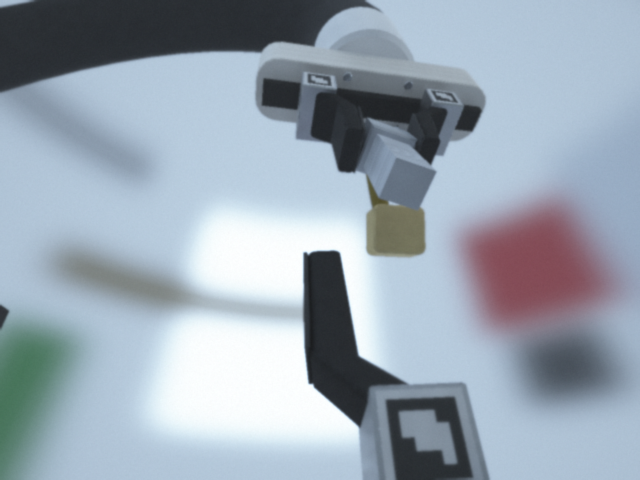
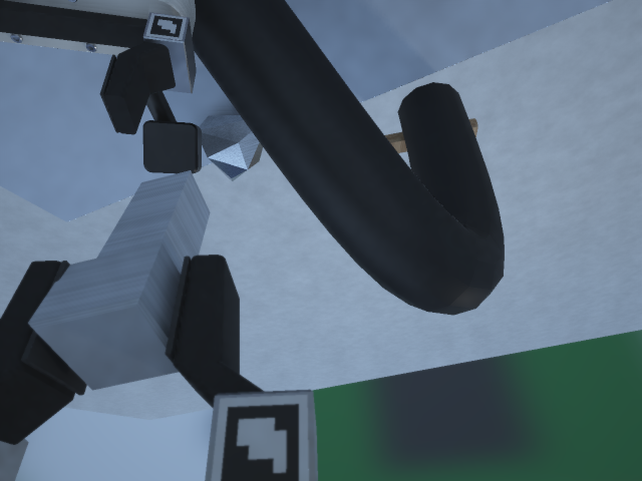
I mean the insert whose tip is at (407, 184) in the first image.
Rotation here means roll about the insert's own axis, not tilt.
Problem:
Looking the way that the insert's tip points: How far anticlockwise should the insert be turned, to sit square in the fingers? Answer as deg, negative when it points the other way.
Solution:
-12

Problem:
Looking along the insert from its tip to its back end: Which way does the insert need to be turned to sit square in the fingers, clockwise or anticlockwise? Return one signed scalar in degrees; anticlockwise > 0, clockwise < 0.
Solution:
12

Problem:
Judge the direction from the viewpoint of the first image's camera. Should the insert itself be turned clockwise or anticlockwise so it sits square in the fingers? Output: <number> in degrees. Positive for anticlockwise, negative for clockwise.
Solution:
12
